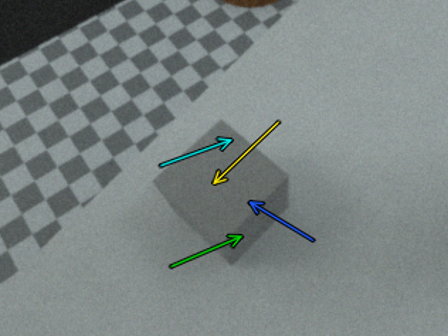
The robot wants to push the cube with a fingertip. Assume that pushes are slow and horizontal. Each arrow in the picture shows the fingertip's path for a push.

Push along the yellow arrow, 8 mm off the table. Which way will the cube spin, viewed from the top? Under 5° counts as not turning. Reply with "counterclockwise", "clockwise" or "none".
counterclockwise
